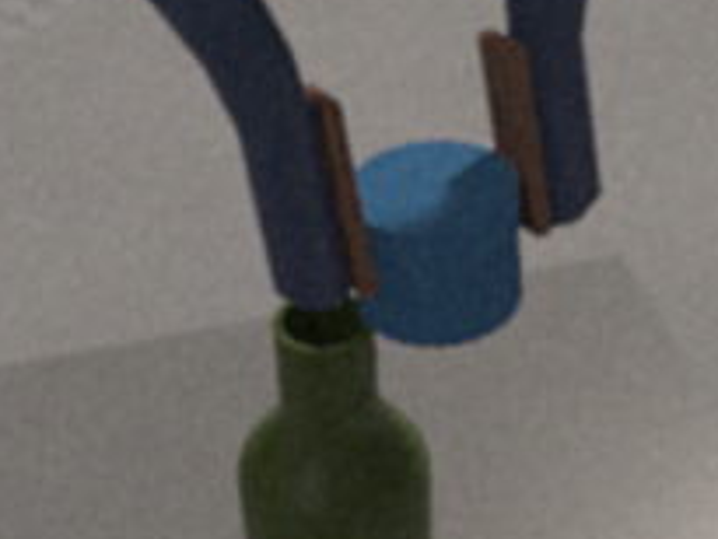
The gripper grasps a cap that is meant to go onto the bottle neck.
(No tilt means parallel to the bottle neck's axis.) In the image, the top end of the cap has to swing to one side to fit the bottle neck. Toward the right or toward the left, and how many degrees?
Toward the right, 4°
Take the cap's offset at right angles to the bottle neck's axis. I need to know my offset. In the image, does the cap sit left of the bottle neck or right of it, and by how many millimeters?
Right of it, 11.7 mm
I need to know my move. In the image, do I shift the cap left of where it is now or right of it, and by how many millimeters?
Left of it, 11.7 mm
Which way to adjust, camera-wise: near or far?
Near.
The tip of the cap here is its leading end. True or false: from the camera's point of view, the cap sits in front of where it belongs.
False
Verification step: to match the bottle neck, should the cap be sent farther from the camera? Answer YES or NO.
NO
